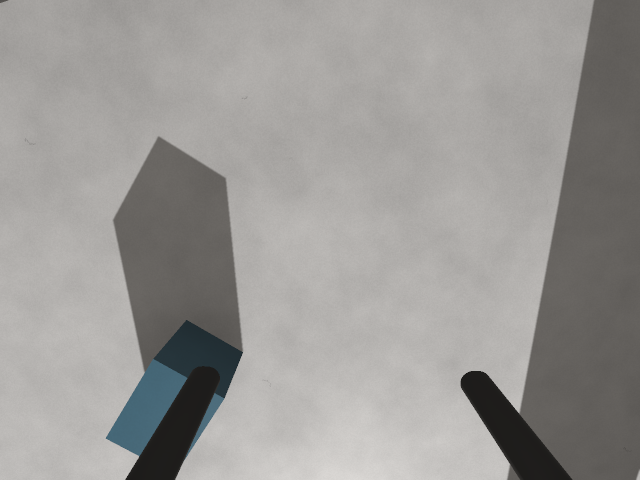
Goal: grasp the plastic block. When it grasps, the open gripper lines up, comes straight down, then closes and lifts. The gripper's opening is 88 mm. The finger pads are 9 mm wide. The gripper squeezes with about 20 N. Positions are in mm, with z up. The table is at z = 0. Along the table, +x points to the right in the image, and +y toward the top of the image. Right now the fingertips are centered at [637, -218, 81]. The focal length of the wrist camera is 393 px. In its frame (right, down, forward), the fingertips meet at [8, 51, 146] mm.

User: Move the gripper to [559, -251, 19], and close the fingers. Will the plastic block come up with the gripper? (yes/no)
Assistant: yes

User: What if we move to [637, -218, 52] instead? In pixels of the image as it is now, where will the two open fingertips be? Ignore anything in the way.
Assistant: [236, 342] and [436, 345]
